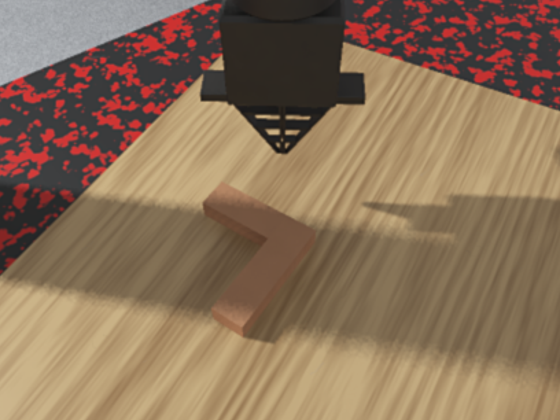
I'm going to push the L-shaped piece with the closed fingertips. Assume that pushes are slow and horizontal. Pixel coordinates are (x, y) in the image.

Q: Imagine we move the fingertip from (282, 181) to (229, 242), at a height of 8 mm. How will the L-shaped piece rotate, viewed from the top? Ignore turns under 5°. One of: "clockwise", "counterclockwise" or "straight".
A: counterclockwise
